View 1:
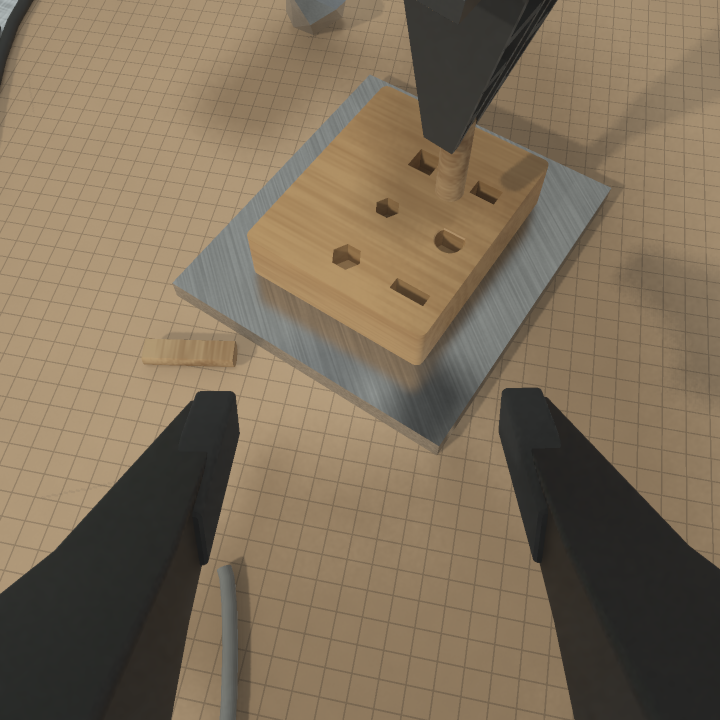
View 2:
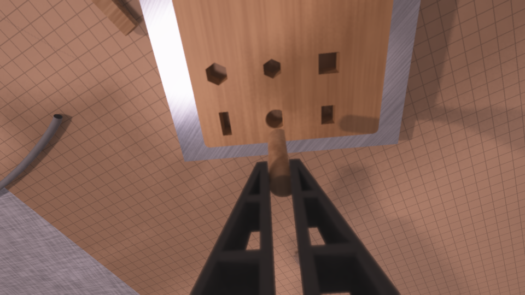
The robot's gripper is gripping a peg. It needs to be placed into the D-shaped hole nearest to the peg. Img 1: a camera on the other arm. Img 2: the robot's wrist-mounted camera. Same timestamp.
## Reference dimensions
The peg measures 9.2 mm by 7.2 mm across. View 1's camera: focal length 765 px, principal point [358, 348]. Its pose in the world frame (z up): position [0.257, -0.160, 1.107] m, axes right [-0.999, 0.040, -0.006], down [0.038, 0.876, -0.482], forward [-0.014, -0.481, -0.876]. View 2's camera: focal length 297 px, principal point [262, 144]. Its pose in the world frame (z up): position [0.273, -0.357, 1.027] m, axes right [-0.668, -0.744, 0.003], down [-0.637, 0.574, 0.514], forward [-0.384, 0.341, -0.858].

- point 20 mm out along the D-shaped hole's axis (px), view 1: [455, 202]
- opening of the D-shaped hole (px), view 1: [449, 240]
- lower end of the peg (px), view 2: [278, 138]
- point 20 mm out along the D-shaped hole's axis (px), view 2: [278, 139]
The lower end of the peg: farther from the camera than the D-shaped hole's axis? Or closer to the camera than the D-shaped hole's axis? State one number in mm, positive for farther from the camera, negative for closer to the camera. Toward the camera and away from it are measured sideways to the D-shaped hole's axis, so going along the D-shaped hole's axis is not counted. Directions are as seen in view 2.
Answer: -2.8
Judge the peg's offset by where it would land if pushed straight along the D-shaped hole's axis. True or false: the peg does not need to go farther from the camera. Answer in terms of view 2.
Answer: False
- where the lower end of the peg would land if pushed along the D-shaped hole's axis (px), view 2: [276, 114]
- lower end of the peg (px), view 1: [449, 190]
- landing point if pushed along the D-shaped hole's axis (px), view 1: [442, 236]
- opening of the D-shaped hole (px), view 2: [276, 119]
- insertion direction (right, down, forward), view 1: [0.01, 0.48, 0.88]
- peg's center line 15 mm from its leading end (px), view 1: [454, 157]
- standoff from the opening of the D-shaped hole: 24.0 mm
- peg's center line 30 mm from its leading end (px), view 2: [282, 182]
